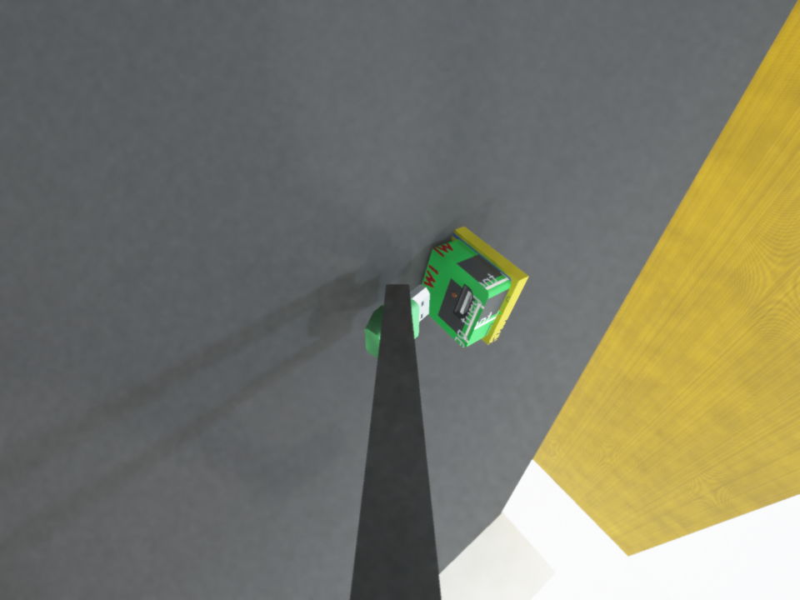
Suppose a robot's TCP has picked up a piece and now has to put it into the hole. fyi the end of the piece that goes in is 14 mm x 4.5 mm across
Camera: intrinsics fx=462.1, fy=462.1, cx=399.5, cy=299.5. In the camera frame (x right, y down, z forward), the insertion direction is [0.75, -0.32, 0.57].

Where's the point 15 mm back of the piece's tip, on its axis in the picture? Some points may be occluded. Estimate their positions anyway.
(397, 323)

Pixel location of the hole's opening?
(463, 303)

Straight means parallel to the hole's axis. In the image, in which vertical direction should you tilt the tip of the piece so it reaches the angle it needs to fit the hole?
Down

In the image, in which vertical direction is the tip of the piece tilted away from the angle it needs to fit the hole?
Up

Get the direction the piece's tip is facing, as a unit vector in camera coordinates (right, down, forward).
[0.66, -0.52, 0.55]

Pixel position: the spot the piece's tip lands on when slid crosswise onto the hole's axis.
(434, 317)

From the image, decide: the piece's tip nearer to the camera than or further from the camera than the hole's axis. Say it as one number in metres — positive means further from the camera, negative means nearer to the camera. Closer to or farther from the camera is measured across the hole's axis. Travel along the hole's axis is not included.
0.0014

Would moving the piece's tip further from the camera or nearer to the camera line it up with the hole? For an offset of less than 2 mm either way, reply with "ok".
ok

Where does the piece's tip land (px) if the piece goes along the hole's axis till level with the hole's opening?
(454, 287)

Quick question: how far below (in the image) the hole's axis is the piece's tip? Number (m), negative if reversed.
-0.0069

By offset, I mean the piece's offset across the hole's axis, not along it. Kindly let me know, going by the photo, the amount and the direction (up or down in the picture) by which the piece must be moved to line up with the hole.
Down, 6.9 mm

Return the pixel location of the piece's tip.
(424, 300)

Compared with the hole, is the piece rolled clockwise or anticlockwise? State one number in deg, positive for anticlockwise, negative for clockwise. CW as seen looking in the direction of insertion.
7

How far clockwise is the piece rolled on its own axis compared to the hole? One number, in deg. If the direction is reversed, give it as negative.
-7

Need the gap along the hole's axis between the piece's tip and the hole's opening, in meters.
0.0155

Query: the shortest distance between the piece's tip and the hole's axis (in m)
0.0071
